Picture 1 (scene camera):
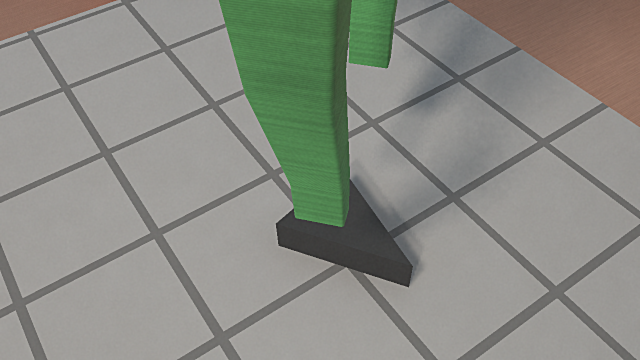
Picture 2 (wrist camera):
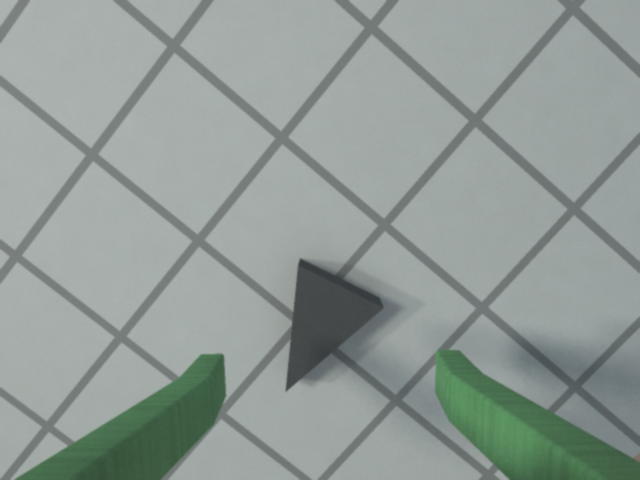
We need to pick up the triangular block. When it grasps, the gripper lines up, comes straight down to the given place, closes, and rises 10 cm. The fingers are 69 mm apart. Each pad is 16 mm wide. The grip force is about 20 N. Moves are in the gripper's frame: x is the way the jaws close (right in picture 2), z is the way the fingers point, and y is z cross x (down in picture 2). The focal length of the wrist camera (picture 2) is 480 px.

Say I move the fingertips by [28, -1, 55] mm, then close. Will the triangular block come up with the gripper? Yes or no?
No

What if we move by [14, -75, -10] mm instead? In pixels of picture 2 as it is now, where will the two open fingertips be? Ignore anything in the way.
[251, 140] and [495, 135]

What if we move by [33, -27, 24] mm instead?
[324, 278] and [511, 274]

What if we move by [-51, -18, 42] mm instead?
[121, 292] and [288, 288]

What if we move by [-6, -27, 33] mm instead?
[224, 272] and [402, 269]

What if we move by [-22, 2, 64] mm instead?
[206, 320] and [355, 317]

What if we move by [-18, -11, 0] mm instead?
[167, 344] and [378, 340]

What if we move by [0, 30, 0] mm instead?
[229, 460] and [433, 457]
